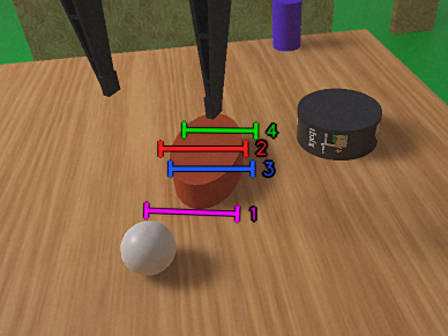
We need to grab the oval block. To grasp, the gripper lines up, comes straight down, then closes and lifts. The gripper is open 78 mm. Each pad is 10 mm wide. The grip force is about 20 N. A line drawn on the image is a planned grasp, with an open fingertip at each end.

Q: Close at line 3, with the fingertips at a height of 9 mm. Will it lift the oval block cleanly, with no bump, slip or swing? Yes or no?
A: Yes
